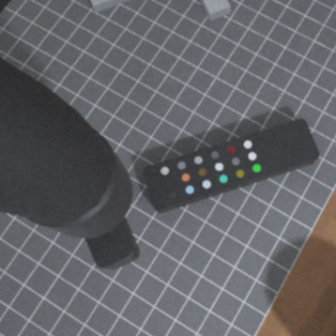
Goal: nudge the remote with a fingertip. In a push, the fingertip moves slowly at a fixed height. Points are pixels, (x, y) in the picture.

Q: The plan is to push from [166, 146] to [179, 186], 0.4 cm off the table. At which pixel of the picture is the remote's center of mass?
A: [231, 165]

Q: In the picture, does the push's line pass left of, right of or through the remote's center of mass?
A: Left of it

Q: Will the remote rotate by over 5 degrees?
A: Yes
